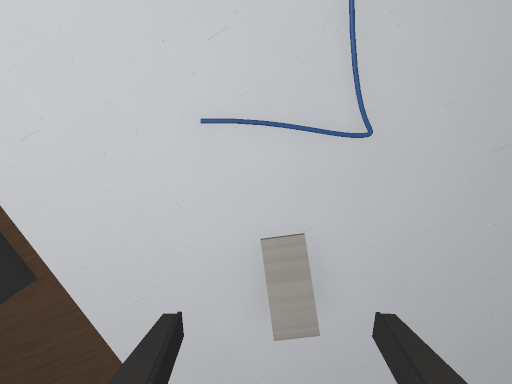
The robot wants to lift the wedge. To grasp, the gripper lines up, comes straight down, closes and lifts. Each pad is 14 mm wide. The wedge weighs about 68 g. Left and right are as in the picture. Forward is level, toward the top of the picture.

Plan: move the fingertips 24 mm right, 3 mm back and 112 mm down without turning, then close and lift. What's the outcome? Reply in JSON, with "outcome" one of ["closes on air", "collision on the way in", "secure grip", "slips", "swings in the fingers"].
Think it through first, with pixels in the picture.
Open fingertips: (244, 232) and (344, 232)
Their height above the table: 14 mm
Way in: clear.
Between the pads: nothing. They close 28 mm to the side of it.
Answer: {"outcome": "closes on air"}

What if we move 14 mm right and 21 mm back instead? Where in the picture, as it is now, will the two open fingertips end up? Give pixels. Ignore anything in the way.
(213, 358) and (395, 359)

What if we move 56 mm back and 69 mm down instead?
(212, 315) and (326, 315)

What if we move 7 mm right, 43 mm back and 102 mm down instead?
(225, 276) and (325, 276)

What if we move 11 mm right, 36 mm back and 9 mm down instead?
(212, 364) and (377, 364)

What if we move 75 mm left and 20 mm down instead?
(59, 295) and (222, 295)

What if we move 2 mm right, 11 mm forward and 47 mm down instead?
(206, 253) and (346, 253)
